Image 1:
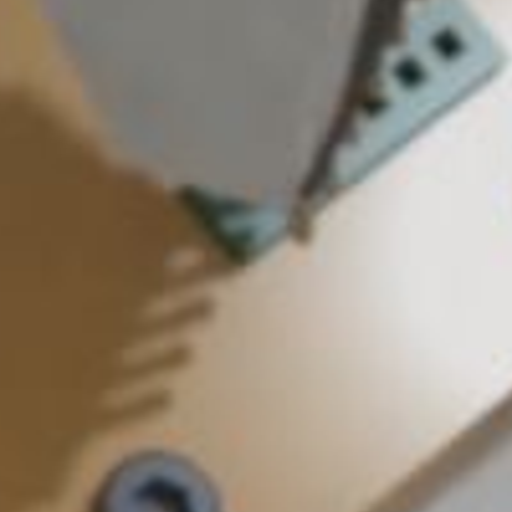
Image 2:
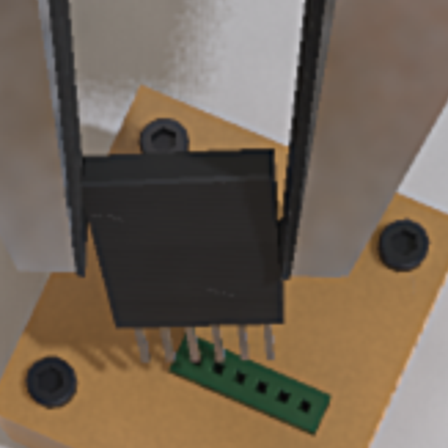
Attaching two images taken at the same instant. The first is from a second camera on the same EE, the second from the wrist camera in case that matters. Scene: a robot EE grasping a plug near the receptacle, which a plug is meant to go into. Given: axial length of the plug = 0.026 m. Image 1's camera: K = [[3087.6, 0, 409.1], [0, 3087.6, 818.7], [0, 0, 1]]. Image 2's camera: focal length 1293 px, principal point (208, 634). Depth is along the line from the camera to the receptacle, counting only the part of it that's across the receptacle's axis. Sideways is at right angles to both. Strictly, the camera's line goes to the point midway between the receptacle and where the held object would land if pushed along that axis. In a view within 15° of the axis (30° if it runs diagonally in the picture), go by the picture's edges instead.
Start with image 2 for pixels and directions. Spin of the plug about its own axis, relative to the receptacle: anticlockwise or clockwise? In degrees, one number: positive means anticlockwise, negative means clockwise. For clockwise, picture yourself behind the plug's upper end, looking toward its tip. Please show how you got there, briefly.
Across its tip, its midline runs from (142, 359) to (274, 356)
Matched to the receptacle, that would run from (149, 338) to (268, 378)
So it's rolled about 23° anticlockwise
Answer: +23
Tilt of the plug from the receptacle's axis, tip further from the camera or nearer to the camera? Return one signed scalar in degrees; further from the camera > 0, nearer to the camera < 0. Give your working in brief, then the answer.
If it were straight, the plug would be seen about 17° from end-on
It's seen about 38° from end-on
Its upper end leans 38 - 17 = 21° further from the camera, so its tip points nearer to the camera
Answer: -21
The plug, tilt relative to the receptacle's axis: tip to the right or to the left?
Right
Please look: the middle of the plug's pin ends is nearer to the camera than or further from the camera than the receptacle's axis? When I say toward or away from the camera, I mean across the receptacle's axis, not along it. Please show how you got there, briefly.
Image 2: tip at (207, 358), receptacle at (250, 381)
Image 1: tip at (362, 113), receptacle at (351, 116)
Let g be the gap along the axis, d the offset away from image 2's camera, and s the offset to the right in image 2
s ≈ -4.2 mm
In image 2 it looks 2.6 mm out along the axis: 0.27 g + 0.96 d + 0.05 s = 2.6
In image 1 it looks 0.4 mm out along the axis: 0.52 g - 0.2 d + 0.83 s = 0.4
Solving: g = 7.8 mm, d = 0.7 mm
Answer: Further
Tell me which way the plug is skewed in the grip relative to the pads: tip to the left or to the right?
Right
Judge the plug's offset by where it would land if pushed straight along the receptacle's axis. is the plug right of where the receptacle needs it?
no
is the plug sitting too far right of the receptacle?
no
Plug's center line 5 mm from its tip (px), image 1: (355, 50)
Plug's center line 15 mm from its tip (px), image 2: (191, 255)
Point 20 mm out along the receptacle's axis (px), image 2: (247, 321)
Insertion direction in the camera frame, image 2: [0.04, 0.08, 1.00]
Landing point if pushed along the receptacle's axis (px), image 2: (210, 379)
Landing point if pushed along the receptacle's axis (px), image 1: (310, 187)
